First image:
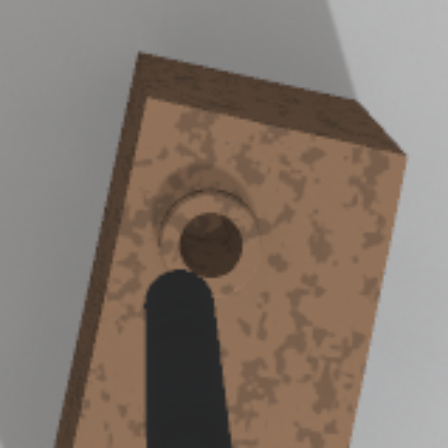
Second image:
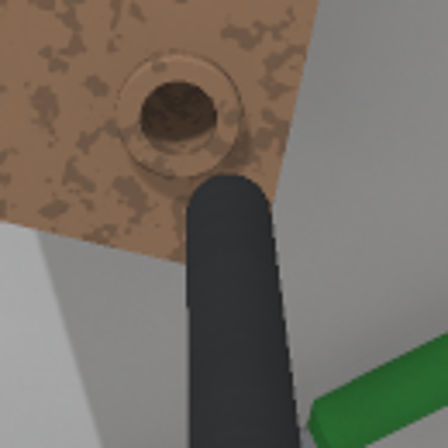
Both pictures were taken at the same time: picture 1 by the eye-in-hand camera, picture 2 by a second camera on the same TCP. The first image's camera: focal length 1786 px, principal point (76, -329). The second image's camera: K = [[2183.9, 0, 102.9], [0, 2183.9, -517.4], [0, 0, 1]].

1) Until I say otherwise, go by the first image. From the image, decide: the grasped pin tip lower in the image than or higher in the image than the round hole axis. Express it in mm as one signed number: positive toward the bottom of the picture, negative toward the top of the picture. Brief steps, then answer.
Tip at (179, 302), round hole at (211, 245)
Gap along the axis ≈ 25.3 mm
Pushed straight in, it lands at (169, 248)
Its miss has a component of 2.9 px toward the bottom of the picture
Scale that way ≈ 7.97 px/mm
Offset = 2.9 / 7.97 = 0.4 mm
=> 0.4
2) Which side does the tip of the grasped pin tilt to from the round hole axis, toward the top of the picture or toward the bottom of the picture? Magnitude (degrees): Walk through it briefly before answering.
Tip at (179, 302)
30 mm back along its center line: (186, 410)
If it were straight, that would be at (194, 387)
The difference has a component of 23.2 px toward the bottom of the picture
At about 10.55 px/mm, that's 23.2 / 10.55 = 2.2 mm
Its tail end leans asin(2.2 / 30) = 4° that way, so its tip points toward the top of the picture
=> 4 deg up
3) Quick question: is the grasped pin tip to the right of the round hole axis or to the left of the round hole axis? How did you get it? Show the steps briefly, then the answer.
Tip at (179, 302), round hole at (211, 245)
Gap along the axis ≈ 25.3 mm
Pushed straight in, it lands at (169, 248)
Its miss has a component of 41.6 px left
Scale that way ≈ 7.76 px/mm
Offset = 41.6 / 7.76 = 5.4 mm
=> Left
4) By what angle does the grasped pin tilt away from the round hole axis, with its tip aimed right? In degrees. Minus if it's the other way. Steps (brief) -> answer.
Tip at (179, 302)
30 mm back along its center line: (186, 410)
If it were straight, that would be at (194, 387)
The difference has a component of 8.1 px left
At about 10.21 px/mm, that's 8.1 / 10.21 = 0.8 mm
Its tail end leans asin(0.8 / 30) = 2° that way, so its tip points right
=> 2
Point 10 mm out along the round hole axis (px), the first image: (216, 265)
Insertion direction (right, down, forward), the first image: [0.01, 0.08, 1.00]
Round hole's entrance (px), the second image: (178, 119)
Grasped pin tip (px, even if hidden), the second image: (228, 213)
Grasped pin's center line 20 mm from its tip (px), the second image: (234, 292)
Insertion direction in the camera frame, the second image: [0.06, -0.07, 1.00]
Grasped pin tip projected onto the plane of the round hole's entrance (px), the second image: (229, 116)
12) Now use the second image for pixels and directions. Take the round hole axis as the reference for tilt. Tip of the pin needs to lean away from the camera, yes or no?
No
